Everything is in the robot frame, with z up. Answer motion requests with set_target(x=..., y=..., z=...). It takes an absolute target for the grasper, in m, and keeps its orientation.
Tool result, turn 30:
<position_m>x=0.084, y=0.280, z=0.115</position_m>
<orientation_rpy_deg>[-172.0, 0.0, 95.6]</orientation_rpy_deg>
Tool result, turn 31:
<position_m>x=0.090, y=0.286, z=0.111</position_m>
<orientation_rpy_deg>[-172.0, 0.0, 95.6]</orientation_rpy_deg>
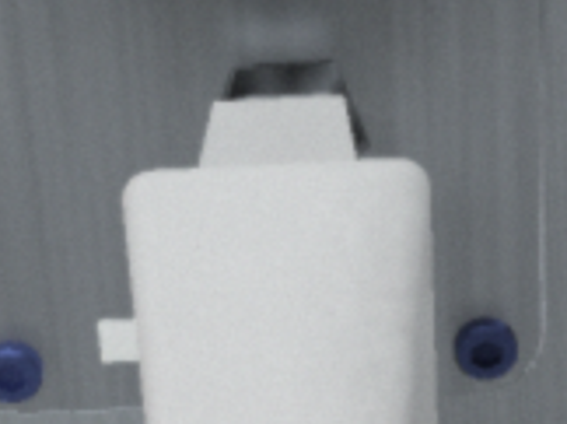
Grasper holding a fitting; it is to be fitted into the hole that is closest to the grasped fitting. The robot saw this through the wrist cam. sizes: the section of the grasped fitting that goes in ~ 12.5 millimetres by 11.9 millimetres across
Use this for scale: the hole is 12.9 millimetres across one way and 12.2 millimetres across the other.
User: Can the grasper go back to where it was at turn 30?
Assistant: set_target(x=0.084, y=0.280, z=0.115)
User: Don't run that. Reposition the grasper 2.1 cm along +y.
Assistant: set_target(x=0.090, y=0.307, z=0.111)
